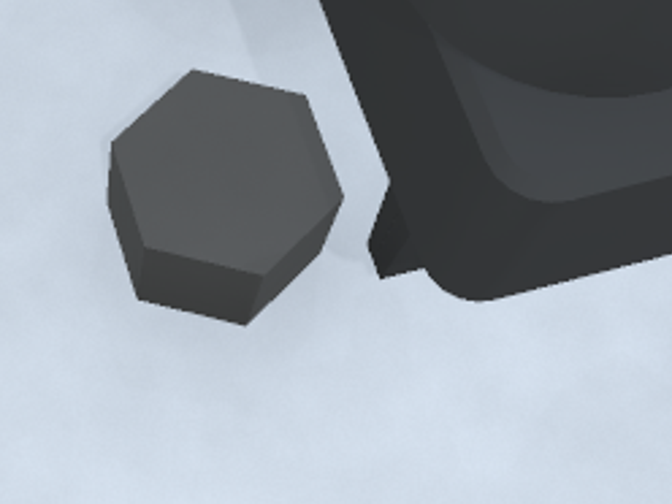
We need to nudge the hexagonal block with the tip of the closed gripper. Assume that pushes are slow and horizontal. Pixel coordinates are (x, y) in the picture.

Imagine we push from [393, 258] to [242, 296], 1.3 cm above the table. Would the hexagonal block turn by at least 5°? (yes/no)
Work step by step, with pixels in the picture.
In the picture, it goes mostly left.
The center of mass is at [219, 199]. Projected to the push's height, it's at [217, 208].
The push's line passes below the center of mass.
Pushing left, below the center of mass, turns it clockwise.
Answer: yes
